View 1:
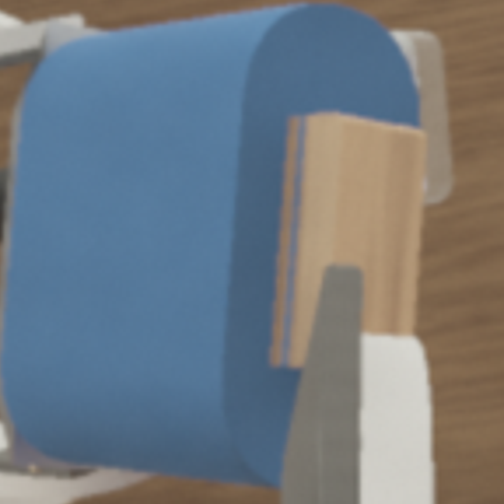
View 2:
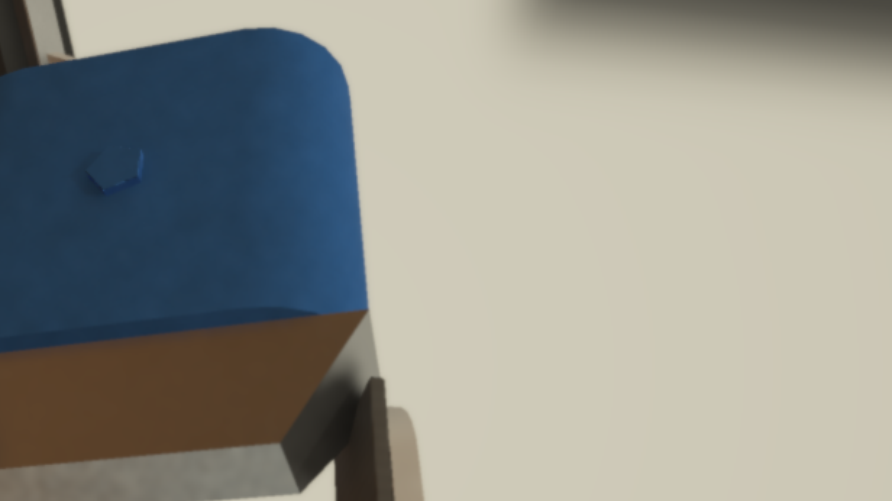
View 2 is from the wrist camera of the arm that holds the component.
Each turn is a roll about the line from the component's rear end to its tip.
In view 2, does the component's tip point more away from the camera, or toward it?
Away

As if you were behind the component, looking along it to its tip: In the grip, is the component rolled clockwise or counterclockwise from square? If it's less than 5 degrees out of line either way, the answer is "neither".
Counterclockwise

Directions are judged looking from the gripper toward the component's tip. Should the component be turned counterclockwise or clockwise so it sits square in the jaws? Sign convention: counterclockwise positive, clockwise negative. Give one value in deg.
-18.5

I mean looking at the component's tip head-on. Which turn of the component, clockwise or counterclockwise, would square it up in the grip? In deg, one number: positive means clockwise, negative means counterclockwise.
-18.5
